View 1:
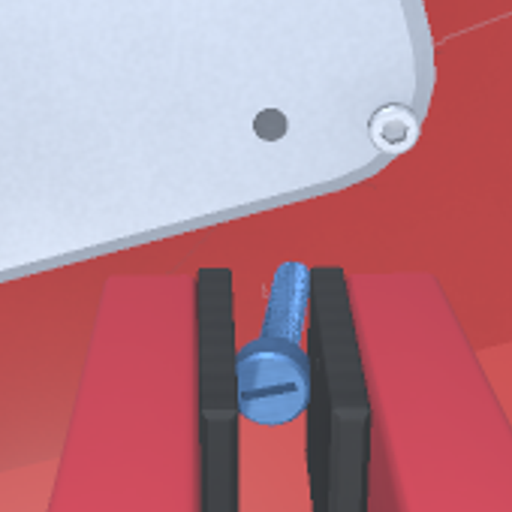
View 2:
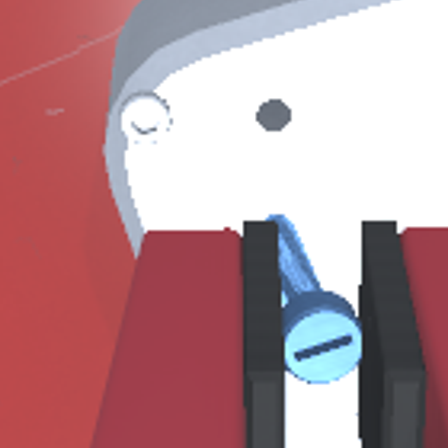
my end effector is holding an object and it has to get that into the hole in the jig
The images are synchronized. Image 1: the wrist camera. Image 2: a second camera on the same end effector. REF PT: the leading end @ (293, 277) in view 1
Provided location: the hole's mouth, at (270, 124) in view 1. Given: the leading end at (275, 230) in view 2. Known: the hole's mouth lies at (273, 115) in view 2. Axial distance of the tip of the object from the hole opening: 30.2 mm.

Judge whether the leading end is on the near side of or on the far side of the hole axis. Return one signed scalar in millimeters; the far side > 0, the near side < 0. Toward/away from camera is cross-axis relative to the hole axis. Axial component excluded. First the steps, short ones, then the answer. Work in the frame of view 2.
View 2: leading end at (275, 230), hole at (273, 115)
View 1: leading end at (293, 277), hole at (270, 124)
Let g be the gap along the axis, d the offset away from view 2's camera, and s the offset to the right in view 2
s ≈ -1.0 mm
In view 2 it looks 8.4 mm out along the axis: 0.35 g + 0.94 d + 0.01 s = 8.4
In view 1 it looks 12.0 mm out along the axis: 0.33 g - 0.94 d + 0.06 s = 12.0
Solving: g = 30.1 mm, d = -2.3 mm
So: -2.3

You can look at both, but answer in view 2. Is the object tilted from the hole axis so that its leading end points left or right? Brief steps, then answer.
Leading end at (275, 230)
10 mm back along its center line: (299, 288)
If it were straight, that would be at (282, 289)
The difference has a component of 16.6 px right
At about 14.49 px/mm, that's 16.6 / 14.49 = 1.1 mm
Its rear end leans asin(1.1 / 10) = 6° that way, so its leading end points left
So: left
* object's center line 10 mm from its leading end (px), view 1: (281, 333)
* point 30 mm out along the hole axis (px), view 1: (276, 250)
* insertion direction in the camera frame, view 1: [0.03, -0.44, 0.90]
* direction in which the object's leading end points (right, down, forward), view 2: [-0.14, -0.42, 0.90]
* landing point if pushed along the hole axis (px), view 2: (259, 92)
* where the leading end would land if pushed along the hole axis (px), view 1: (284, 146)
